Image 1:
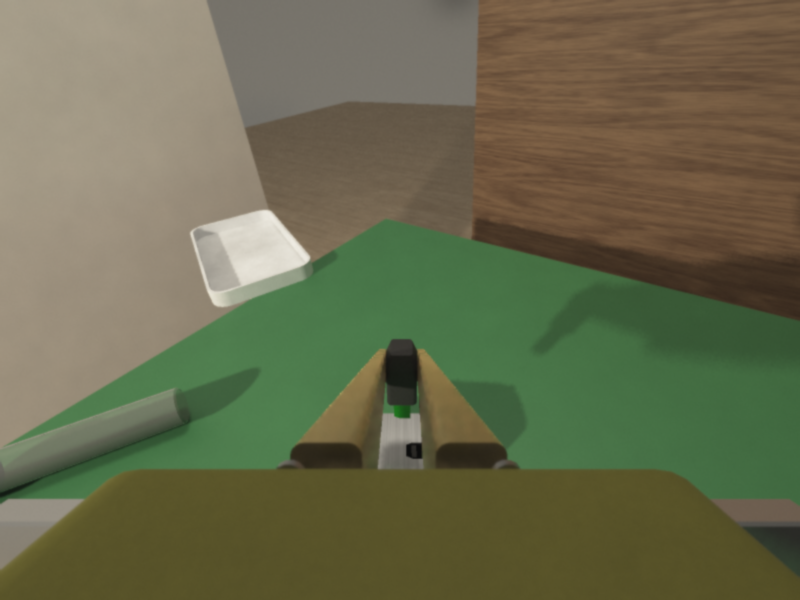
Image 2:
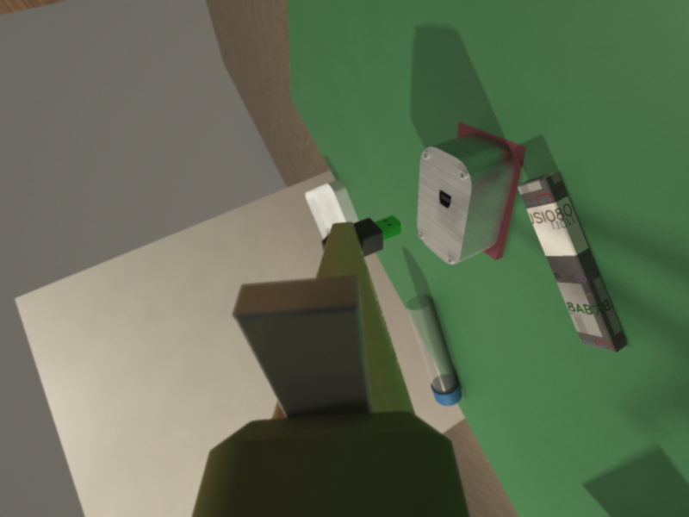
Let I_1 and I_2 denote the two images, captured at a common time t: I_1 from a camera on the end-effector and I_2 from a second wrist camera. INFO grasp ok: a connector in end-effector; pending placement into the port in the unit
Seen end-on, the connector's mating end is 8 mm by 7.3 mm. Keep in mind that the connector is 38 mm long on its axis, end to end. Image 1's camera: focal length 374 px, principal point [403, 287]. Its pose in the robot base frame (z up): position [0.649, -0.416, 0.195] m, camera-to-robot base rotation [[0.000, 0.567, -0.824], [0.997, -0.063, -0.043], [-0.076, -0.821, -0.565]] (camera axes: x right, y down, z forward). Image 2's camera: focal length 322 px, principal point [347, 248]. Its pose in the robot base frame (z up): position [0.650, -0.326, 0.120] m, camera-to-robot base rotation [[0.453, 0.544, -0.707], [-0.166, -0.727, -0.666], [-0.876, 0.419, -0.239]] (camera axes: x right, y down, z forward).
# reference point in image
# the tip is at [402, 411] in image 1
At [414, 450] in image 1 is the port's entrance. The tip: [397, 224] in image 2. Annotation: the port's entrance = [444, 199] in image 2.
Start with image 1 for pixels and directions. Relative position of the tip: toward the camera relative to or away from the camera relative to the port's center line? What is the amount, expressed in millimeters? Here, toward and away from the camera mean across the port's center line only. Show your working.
Image 1: tip at [402, 411], port at [414, 450]
Image 2: tip at [397, 224], port at [444, 199]
Let g be the gap along the axis, d the offset away from image 1's camera, and s the offset to the right in image 1
s ≈ -5.7 mm
In image 1 it looks 15.7 mm out along the axis: 0.53 g + 0.85 d + 0.02 s = 15.7
In image 2 it looks 25.0 mm out along the axis: 0.82 g + 0.43 d - 0.39 s = 25.0
Solving: g = 26.8 mm, d = 1.9 mm
Answer: Away, 1.9 mm
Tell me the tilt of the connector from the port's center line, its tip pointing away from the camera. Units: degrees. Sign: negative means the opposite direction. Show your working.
If it were straight, the connector would be seen about 37° from end-on
It's seen about 39° from end-on
Its tail end leans 39 - 37 = 2° away from the camera, so its tip points toward the camera
Answer: -2
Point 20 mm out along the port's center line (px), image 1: [414, 424]
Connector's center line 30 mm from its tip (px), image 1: [401, 362]
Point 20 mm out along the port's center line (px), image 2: [411, 212]
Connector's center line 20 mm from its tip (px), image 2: [361, 238]
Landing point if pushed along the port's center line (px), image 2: [441, 207]
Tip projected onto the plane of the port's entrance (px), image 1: [402, 446]
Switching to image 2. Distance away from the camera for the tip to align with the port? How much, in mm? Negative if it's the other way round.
-5.2
